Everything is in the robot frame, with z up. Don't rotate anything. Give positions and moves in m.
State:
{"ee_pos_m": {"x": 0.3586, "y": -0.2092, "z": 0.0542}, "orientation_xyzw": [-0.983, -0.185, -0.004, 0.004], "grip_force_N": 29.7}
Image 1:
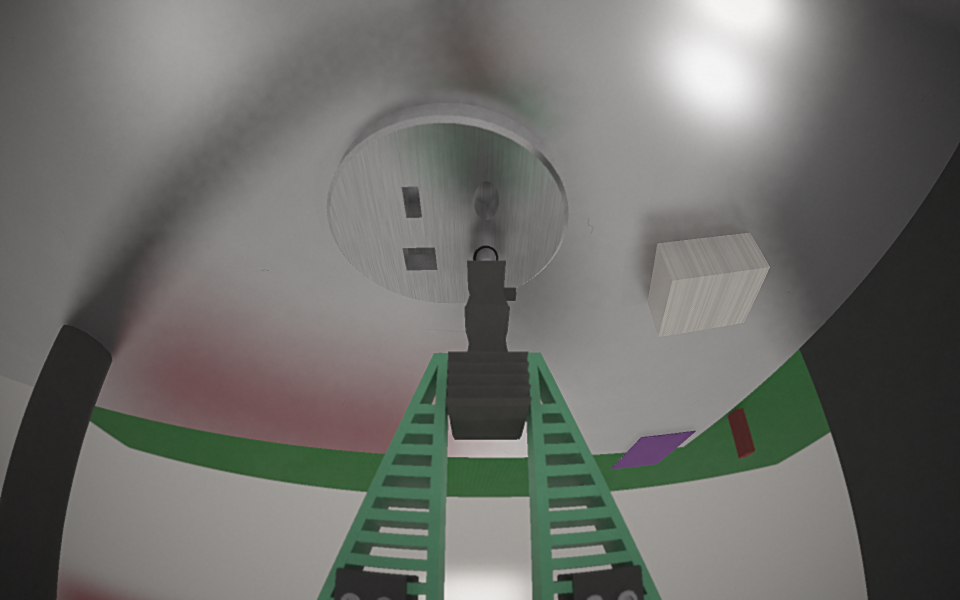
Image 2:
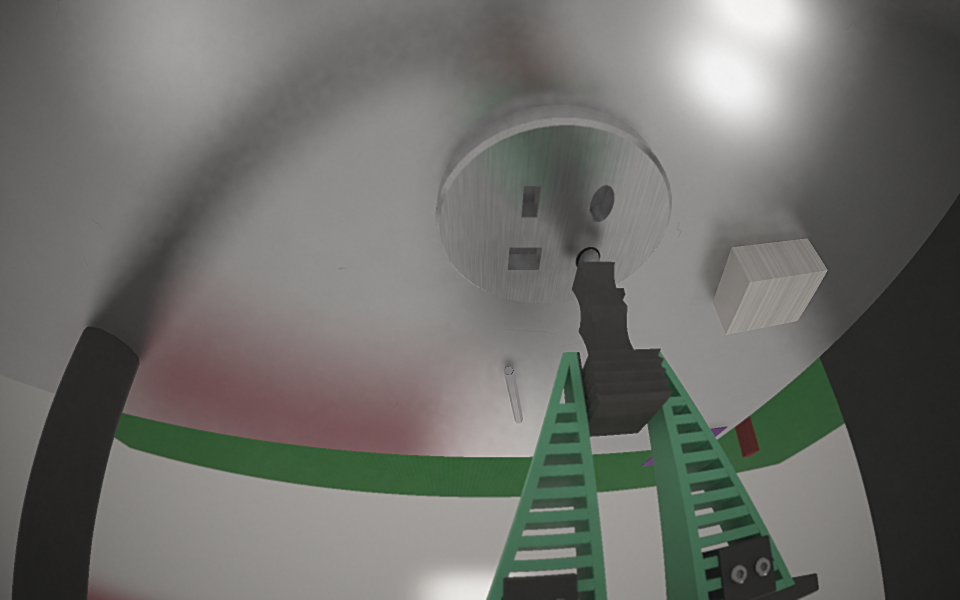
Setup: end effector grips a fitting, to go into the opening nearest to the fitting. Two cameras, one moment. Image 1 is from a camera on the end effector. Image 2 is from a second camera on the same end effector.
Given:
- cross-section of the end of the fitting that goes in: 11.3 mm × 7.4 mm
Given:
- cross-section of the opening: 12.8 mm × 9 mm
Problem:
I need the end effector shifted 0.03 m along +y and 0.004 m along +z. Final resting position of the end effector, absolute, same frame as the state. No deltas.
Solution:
{"x": 0.3586, "y": -0.1792, "z": 0.0582}
